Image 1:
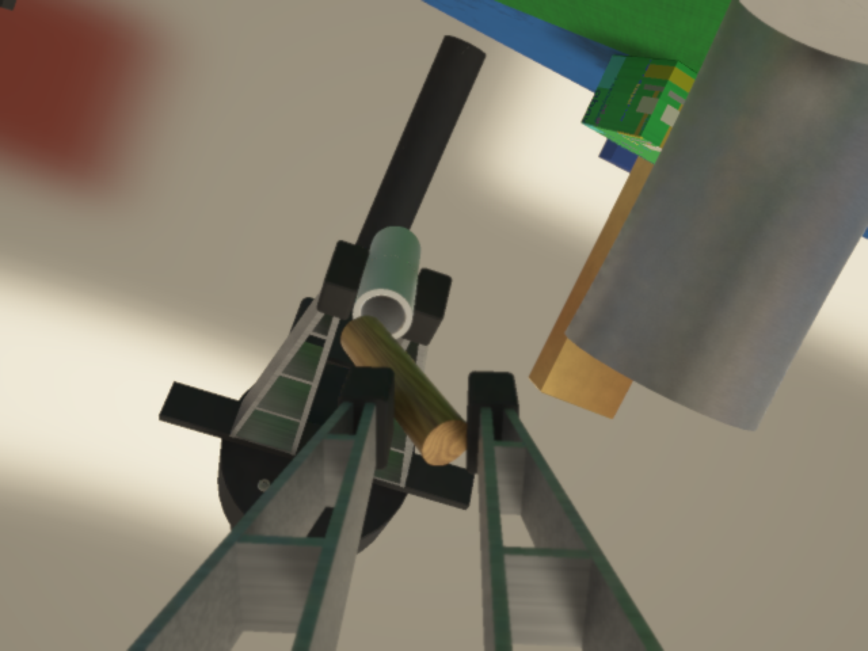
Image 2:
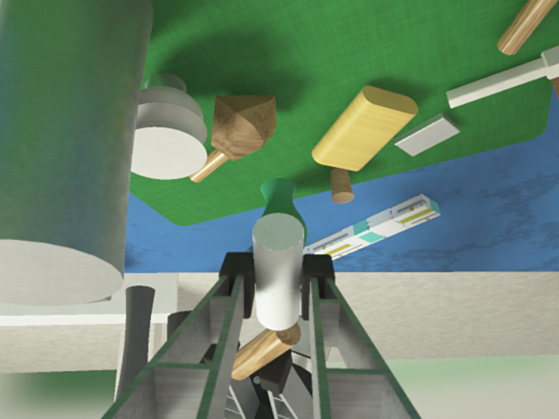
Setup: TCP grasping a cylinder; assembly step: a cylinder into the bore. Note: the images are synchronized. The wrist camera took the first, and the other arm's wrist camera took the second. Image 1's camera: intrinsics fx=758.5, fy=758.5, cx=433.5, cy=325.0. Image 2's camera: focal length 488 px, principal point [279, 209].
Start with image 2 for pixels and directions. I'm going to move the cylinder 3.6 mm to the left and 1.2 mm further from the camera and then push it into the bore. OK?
Not yet. Tilt the cylinder's rear end 29° to the right and 8° nearer to the camera, pivoting on its tip. Then make that move, and slide it straight in.
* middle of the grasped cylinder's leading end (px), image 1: [362, 335]
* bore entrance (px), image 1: [382, 315]
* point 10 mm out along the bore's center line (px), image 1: [378, 336]
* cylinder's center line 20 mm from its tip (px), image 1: [398, 380]
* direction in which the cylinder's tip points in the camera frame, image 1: [-0.46, -0.48, 0.75]
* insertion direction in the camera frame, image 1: [0.04, -0.49, 0.87]
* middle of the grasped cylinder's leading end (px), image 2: [288, 330]
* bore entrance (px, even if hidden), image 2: [278, 311]
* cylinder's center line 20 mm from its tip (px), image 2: [262, 349]
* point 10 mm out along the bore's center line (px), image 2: [278, 327]
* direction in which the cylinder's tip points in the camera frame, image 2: [0.48, -0.53, -0.70]
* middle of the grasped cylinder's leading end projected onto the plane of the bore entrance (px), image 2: [288, 314]
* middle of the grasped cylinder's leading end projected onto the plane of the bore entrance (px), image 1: [367, 314]
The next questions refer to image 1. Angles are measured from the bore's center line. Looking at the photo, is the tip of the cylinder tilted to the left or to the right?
To the left.
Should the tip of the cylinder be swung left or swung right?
It should be swung right.
